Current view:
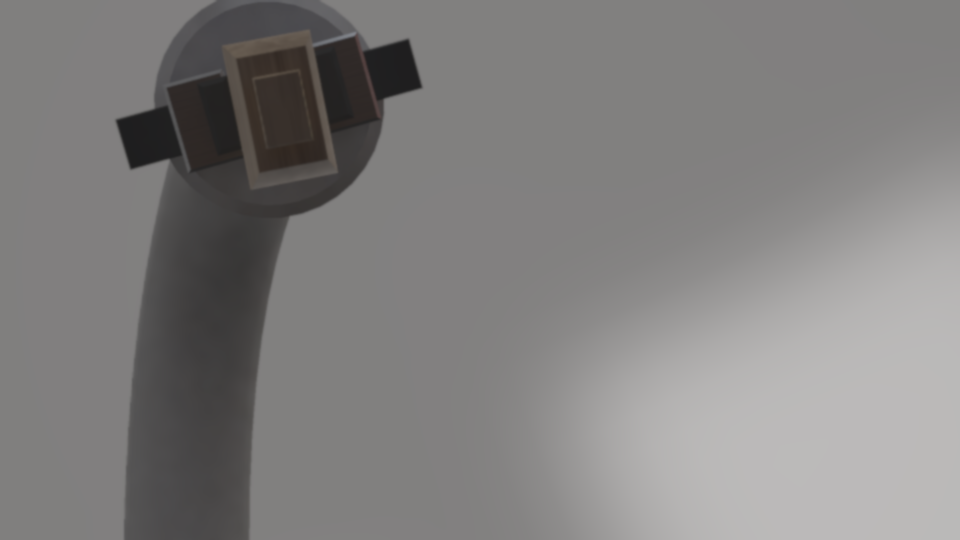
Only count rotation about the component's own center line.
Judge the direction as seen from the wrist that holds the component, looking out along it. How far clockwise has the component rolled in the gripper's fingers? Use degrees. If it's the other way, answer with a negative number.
-5
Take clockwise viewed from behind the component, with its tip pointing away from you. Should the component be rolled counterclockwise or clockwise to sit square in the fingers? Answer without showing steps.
clockwise
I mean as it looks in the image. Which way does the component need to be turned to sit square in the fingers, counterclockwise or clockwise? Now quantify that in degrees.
counterclockwise, 5°
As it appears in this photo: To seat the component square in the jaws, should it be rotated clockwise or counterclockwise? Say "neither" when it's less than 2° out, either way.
counterclockwise
